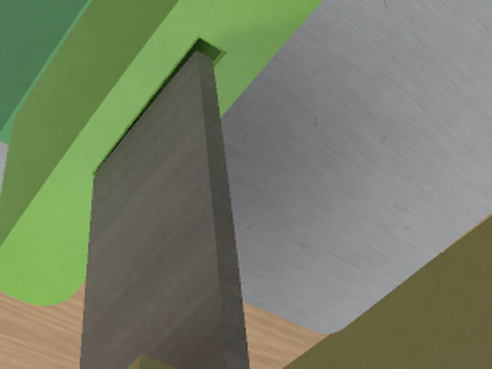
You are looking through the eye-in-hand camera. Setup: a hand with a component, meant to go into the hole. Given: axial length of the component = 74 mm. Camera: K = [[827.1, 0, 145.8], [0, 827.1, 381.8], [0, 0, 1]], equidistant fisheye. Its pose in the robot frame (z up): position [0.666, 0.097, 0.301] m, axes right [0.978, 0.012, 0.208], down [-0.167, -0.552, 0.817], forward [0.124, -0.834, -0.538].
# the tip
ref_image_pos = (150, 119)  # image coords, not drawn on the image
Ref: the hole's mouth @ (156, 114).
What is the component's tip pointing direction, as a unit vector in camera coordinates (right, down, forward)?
[0.00, -0.77, 0.63]

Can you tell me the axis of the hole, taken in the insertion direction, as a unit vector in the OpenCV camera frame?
[-0.04, -0.76, 0.64]

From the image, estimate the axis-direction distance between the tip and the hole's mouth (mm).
3

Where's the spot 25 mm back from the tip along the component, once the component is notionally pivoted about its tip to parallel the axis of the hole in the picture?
(157, 207)

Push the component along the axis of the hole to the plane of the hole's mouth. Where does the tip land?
(149, 111)

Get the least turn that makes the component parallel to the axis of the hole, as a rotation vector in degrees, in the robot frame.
[-1, 2, 0]

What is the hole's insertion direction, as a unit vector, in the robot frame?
[0.17, -0.11, -0.98]

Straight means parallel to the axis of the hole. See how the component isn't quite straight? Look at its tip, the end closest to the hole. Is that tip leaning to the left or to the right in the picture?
Right

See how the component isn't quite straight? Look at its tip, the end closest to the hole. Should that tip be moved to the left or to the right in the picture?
Left

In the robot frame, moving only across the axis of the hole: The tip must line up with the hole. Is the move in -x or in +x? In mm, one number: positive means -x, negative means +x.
-1

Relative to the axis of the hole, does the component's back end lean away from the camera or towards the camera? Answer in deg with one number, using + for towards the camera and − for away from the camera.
-1
